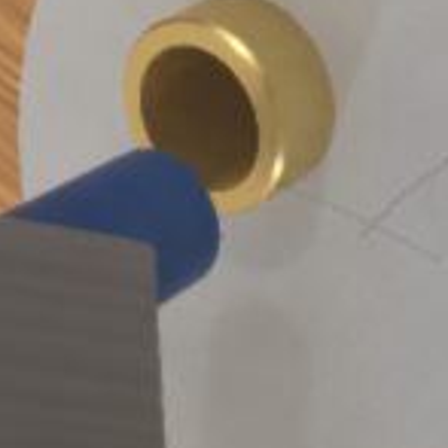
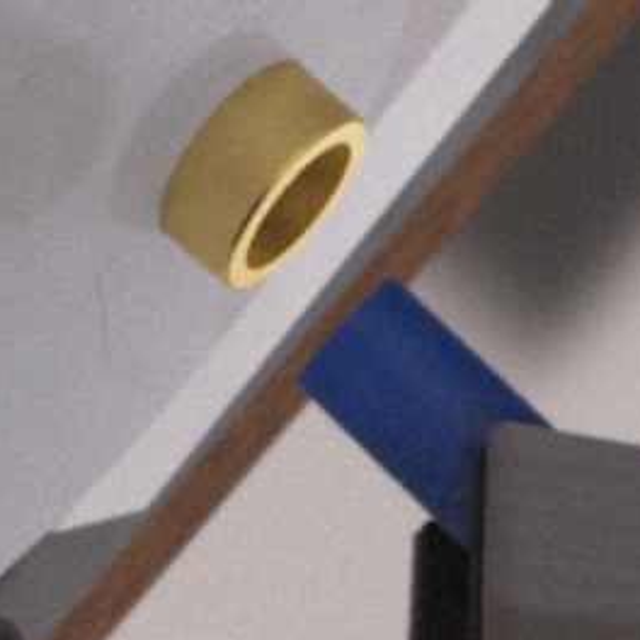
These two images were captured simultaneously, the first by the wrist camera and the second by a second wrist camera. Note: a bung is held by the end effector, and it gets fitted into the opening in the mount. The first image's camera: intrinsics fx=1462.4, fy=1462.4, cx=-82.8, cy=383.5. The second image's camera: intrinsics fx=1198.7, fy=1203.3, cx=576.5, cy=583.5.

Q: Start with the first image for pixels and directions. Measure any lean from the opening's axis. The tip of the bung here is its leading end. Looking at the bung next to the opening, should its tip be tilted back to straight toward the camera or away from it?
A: Its tip should be tilted back toward the camera.

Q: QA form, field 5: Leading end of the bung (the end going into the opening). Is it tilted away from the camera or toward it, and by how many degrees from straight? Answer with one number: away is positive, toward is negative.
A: 5°

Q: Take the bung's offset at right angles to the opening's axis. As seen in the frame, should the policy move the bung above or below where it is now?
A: Above

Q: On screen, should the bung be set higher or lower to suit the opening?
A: higher

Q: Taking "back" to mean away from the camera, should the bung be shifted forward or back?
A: back

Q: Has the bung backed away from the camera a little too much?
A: No

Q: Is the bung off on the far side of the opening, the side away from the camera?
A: No
